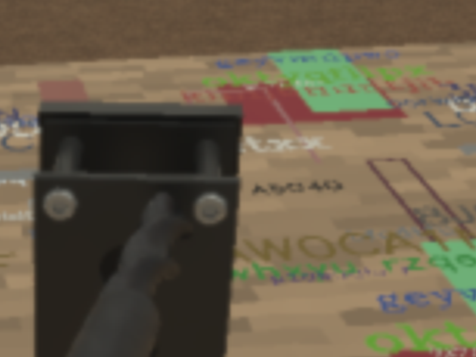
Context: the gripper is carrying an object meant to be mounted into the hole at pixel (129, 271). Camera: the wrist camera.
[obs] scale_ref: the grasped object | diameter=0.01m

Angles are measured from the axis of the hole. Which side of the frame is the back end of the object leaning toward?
Left
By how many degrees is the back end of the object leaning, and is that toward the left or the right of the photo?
7°, toward the left.
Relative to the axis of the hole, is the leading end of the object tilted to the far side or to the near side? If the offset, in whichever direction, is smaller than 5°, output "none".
Far side
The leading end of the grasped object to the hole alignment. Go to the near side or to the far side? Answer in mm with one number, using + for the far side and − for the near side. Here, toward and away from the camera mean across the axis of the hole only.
14.3
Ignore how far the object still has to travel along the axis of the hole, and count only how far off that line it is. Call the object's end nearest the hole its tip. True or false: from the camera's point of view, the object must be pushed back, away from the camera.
True
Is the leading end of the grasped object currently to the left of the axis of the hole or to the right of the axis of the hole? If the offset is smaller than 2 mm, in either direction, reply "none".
Right
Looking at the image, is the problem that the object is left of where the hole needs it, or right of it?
It's right of it.
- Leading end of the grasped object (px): x=171, y=216
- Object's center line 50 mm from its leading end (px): x=134, y=298
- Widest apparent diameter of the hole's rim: 62 px
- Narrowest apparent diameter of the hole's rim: 53 px
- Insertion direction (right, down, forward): [0.11, -0.53, 0.84]
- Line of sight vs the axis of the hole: 29°
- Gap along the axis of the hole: 3.8 mm
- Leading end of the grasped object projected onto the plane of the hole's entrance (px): x=171, y=207
